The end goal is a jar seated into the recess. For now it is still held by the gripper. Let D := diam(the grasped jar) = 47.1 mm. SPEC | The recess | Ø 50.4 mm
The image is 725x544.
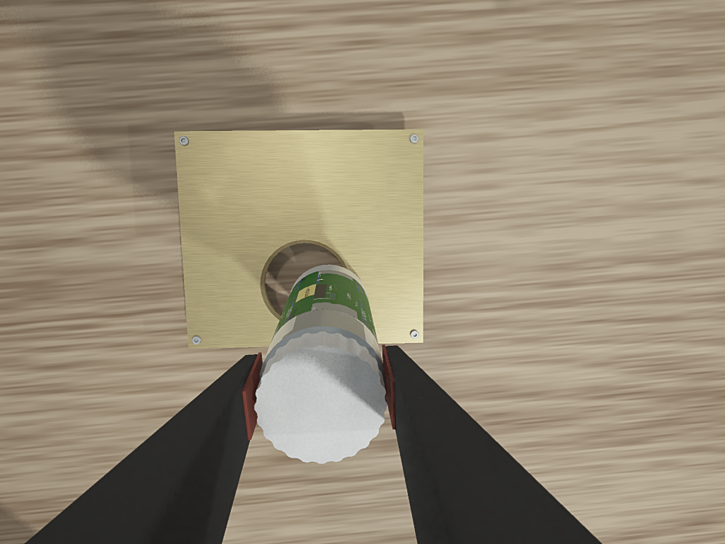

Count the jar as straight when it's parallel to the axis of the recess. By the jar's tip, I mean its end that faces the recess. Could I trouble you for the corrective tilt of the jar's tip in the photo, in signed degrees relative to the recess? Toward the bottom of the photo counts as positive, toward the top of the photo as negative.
+7°

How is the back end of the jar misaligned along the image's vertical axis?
Tilted down

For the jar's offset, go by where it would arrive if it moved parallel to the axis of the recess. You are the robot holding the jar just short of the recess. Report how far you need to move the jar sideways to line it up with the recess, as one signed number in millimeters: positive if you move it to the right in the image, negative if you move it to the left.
-14.2 mm

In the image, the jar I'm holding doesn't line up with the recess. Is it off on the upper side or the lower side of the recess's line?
lower
